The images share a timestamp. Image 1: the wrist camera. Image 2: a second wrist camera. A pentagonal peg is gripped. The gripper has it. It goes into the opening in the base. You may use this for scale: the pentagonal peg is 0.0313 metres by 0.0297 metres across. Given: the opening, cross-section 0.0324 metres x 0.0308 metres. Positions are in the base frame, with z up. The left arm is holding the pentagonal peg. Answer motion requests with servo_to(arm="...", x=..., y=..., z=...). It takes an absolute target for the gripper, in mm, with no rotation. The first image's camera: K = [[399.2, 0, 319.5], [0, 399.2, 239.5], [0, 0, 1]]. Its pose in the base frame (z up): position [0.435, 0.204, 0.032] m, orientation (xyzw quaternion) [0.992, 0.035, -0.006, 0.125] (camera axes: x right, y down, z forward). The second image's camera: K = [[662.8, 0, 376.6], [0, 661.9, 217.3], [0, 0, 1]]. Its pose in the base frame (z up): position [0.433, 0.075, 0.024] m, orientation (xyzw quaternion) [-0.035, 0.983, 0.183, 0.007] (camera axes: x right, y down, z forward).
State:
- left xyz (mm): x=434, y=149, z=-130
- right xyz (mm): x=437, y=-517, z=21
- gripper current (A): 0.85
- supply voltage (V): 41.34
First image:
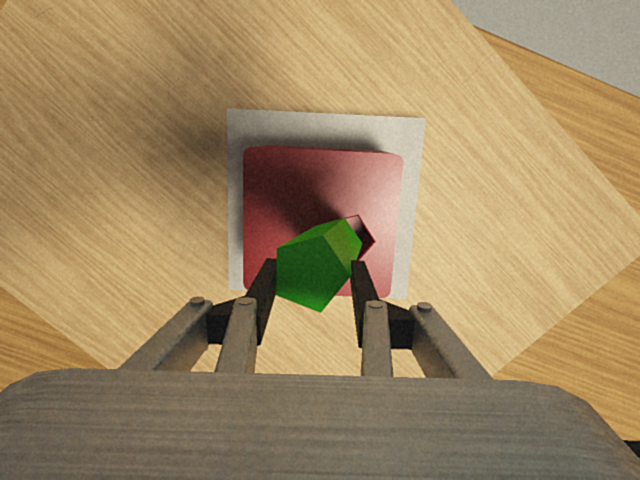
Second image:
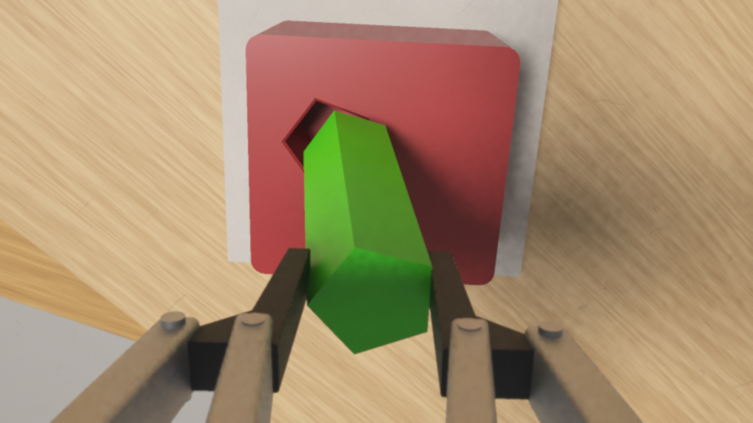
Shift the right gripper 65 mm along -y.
servo_to(arm="right", x=437, y=-582, z=21)
